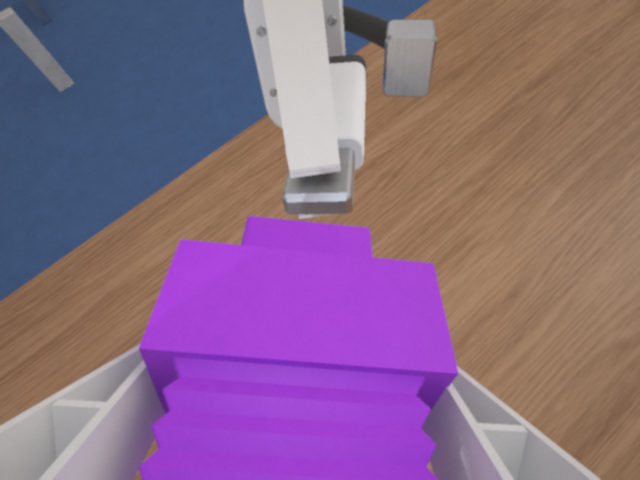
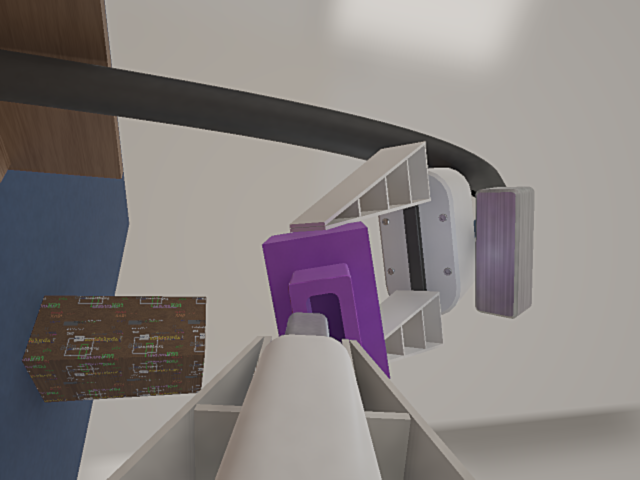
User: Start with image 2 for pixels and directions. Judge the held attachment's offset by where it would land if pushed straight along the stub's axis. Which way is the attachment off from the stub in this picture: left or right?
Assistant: right

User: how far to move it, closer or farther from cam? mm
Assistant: closer, 0.7 mm

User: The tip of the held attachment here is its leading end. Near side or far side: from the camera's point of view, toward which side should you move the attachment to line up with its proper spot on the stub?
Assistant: Near side

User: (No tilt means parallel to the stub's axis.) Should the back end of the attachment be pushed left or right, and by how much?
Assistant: Left, 2°

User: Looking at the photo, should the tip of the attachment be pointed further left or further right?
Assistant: It should be pointed further right.

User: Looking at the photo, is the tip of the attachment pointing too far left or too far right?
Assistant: It's pointing too far left.

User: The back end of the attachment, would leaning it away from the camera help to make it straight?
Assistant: Yes

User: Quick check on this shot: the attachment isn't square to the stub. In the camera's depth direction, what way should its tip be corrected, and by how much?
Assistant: Toward the camera, 4°
